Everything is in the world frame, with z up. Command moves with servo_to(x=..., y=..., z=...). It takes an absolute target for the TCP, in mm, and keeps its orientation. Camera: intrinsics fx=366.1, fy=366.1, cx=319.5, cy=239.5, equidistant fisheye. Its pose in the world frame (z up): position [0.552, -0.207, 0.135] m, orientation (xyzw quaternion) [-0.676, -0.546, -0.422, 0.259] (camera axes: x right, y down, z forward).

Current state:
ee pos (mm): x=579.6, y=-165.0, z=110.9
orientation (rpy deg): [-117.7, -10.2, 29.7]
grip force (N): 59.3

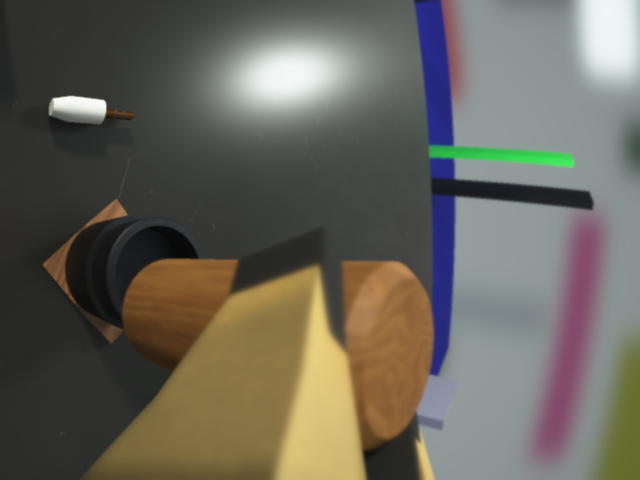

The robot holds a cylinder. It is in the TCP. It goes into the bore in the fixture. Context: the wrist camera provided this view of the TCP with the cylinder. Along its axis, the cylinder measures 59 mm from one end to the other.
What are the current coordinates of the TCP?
x=579.6, y=-165.0, z=110.9
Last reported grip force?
59.3 N
